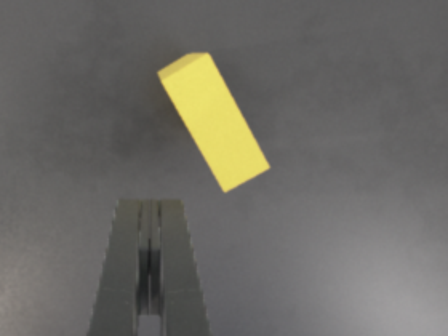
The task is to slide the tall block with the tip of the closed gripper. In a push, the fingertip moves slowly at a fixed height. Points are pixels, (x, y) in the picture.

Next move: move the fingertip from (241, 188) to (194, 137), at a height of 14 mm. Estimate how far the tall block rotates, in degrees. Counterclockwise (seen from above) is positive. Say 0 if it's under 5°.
-33
